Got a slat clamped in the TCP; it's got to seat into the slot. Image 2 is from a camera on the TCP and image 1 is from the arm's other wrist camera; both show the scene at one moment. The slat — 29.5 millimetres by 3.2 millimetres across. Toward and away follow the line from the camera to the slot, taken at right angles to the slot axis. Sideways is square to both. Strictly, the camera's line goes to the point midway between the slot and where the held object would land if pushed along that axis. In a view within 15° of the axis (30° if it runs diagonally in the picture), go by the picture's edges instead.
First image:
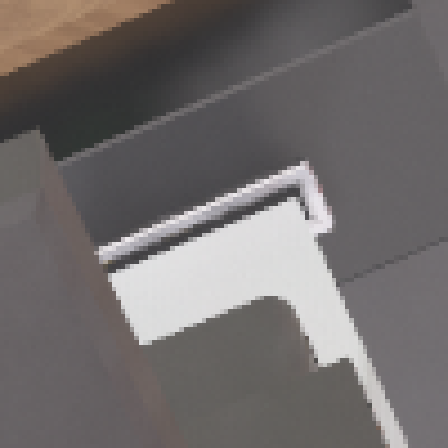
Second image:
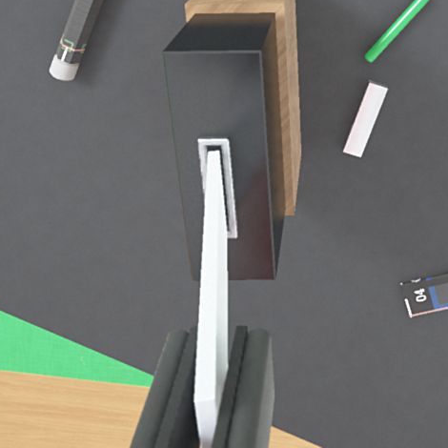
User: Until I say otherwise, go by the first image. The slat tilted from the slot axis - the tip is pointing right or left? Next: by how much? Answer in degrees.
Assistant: Right, 1.2 deg
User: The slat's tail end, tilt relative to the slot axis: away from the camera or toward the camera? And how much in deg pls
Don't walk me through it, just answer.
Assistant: Toward, 9.4 deg
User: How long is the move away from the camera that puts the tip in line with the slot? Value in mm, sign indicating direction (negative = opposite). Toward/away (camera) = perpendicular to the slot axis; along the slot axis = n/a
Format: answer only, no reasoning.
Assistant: 0.2
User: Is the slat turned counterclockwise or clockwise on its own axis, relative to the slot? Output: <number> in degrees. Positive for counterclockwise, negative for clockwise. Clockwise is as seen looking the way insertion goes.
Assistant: -0.2
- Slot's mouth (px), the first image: (185, 254)
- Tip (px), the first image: (185, 257)
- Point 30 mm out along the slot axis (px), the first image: (213, 368)
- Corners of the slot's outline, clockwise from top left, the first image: (58, 287), (297, 186), (313, 220), (74, 320)
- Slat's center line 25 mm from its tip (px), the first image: (194, 316)
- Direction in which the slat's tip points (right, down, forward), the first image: [0.07, -0.07, 0.99]
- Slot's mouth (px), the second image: (217, 191)
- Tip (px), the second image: (217, 193)
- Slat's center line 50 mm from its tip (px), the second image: (215, 304)
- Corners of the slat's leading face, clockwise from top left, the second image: (208, 151), (219, 150), (226, 233), (216, 234)
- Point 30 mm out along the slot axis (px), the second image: (197, 249)
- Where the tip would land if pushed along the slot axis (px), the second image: (218, 191)
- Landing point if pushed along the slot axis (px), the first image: (184, 252)
